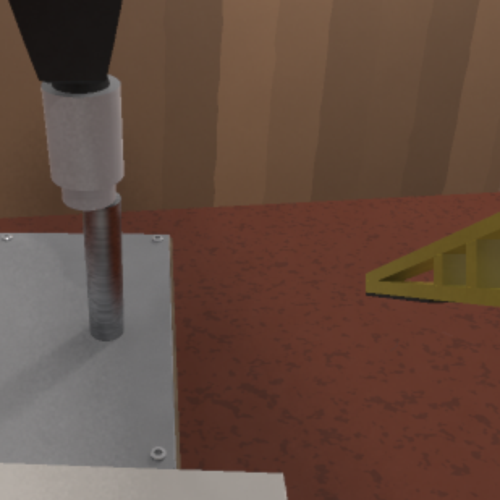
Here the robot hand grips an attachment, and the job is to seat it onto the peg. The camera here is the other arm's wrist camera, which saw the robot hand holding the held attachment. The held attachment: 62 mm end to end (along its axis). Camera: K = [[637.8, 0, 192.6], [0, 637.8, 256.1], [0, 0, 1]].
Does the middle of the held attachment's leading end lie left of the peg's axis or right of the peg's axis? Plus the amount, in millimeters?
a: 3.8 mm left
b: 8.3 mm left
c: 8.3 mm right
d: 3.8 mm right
a
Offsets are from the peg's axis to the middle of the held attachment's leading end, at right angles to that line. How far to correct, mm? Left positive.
-3.8 mm
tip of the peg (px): [101, 198]
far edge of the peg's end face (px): [100, 188]
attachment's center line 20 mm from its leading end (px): [85, 142]
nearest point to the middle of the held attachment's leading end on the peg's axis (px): [101, 197]
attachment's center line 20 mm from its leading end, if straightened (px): [86, 142]
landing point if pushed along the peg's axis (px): [89, 199]
